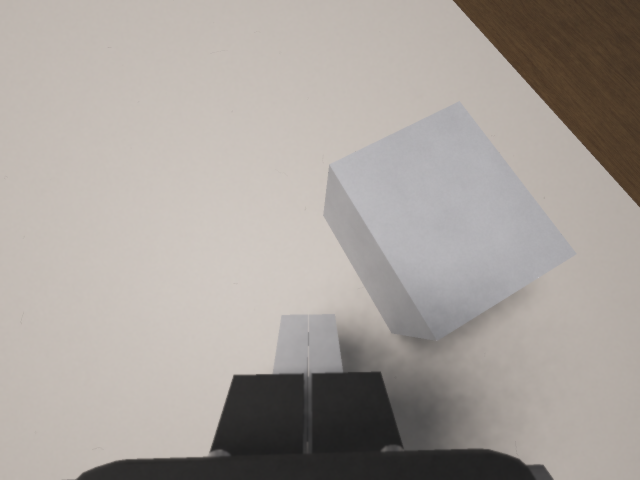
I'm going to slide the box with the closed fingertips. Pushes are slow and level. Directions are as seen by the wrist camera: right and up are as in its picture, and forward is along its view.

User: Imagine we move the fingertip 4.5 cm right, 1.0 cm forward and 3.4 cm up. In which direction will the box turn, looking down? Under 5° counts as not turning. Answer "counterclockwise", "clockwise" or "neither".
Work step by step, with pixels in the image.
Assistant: The push goes from (308, 323) to (406, 243).
In the image, it goes mostly right.
The center of mass is at (421, 230). Projected to the push's height, it's at (439, 216).
The push's line passes through the center of mass.
Pushing right, through the center of mass, slides it with almost no turn.
Answer: neither

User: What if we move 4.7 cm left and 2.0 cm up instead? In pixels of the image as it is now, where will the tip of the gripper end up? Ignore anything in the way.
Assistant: (199, 276)

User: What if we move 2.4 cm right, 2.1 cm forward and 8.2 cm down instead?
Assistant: (357, 475)

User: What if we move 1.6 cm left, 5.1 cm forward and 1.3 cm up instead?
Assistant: (284, 278)

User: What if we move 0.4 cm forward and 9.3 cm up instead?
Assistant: (308, 111)

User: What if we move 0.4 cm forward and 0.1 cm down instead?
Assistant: (308, 322)
